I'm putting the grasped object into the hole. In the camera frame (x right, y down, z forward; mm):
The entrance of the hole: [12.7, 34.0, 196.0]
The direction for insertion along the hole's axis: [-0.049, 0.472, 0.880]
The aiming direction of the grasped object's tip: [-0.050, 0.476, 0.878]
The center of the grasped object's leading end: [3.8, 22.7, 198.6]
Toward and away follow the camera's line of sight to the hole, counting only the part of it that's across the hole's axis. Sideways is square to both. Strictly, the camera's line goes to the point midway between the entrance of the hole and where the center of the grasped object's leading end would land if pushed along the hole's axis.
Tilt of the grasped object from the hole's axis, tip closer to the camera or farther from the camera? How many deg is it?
0 degrees
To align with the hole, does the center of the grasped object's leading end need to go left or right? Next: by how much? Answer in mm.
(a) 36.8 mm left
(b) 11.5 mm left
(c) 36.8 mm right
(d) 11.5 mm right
d
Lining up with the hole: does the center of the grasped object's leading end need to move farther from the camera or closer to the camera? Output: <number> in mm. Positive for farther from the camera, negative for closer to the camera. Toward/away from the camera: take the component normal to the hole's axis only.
-8.6
